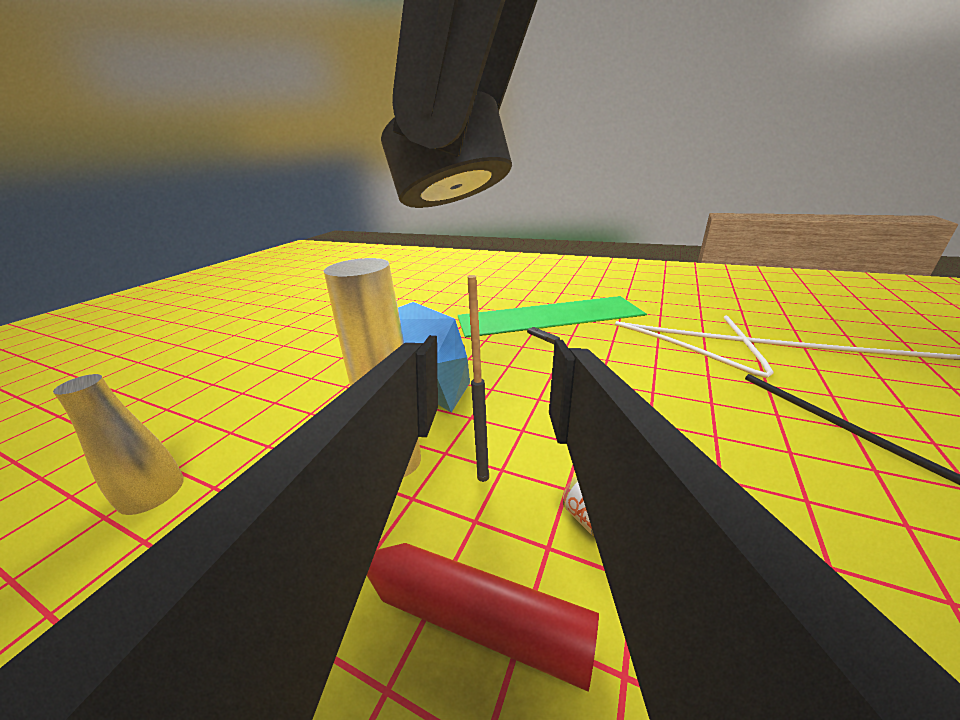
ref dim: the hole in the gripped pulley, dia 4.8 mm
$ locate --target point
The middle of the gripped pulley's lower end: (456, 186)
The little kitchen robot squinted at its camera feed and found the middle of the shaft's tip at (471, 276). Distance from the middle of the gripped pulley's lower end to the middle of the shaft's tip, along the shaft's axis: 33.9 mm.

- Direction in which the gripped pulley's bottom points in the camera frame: [0.28, 0.95, 0.16]
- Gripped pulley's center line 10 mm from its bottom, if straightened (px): (454, 156)
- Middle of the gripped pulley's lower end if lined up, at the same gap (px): (466, 186)
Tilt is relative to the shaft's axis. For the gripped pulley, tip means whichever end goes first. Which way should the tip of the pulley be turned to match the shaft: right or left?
Left
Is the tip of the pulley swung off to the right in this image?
Yes.
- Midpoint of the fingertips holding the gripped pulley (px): (444, 143)
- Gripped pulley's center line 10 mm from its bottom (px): (448, 158)
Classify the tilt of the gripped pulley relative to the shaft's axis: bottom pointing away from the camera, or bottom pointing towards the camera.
Towards
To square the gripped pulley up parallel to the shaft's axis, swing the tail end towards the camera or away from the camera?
Towards
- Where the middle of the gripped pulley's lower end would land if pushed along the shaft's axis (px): (462, 276)
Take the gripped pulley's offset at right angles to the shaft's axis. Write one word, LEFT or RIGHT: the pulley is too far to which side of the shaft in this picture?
LEFT
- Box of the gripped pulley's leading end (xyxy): [400, 159, 512, 208]
